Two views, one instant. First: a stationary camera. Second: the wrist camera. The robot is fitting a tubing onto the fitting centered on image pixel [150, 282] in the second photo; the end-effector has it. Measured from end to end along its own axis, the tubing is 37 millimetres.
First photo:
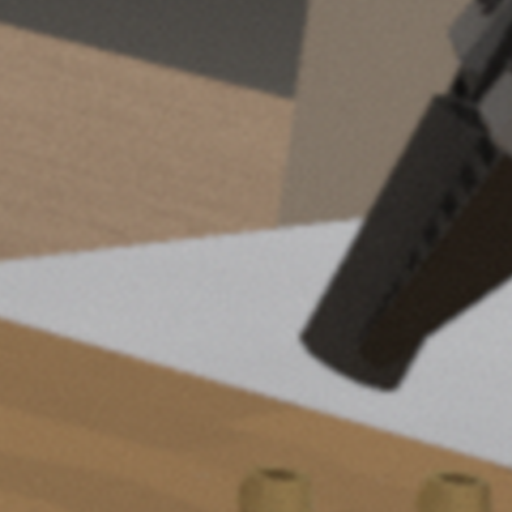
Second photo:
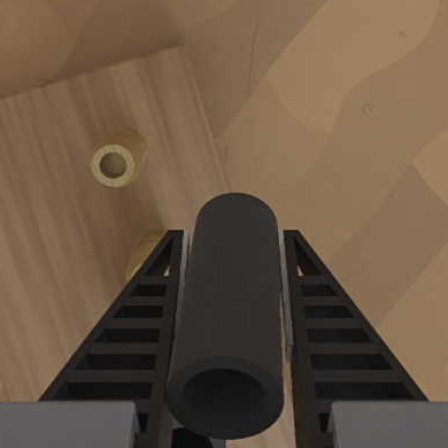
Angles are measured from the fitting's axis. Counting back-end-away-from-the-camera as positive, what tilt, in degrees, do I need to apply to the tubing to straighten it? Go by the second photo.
-20 degrees
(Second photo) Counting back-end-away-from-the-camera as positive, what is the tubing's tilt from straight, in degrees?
20 degrees
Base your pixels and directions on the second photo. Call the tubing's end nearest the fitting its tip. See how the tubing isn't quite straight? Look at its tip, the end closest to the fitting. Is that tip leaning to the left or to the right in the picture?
Right
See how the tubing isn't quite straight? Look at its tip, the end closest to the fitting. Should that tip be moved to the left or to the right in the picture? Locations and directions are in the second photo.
Left
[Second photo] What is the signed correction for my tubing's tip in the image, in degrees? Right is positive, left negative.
-5°
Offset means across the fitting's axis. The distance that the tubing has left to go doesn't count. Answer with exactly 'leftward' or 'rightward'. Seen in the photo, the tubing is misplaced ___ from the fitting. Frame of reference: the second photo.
rightward
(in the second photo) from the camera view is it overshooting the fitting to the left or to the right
to the right
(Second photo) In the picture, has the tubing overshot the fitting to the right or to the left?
It has overshot to the right.
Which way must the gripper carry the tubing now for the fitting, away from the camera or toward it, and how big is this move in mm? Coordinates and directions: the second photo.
Away from the camera, 15.0 mm.
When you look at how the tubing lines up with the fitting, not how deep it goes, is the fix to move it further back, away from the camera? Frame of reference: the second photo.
Yes
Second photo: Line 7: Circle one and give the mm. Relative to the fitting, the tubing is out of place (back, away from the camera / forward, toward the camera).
Forward, toward the camera, 15.0 mm
